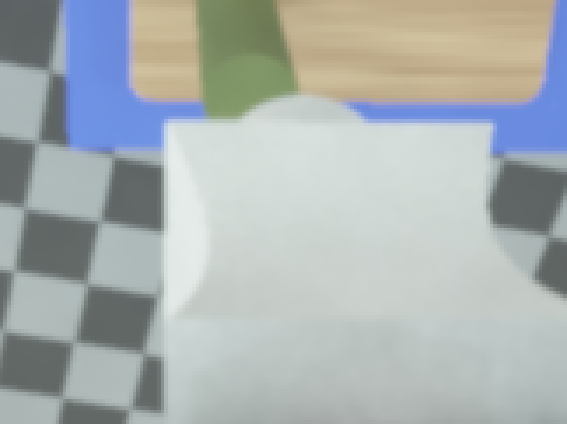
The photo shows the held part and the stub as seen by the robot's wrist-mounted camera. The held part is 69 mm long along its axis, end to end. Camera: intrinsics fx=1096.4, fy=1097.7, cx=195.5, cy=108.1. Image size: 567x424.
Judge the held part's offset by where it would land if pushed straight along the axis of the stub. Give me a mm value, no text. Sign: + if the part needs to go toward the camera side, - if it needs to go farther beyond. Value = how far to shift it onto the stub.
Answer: 1.9
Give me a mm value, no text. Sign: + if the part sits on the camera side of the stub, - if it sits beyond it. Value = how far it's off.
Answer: -1.9
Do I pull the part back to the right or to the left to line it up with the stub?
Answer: left
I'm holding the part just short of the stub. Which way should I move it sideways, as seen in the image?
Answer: Left.
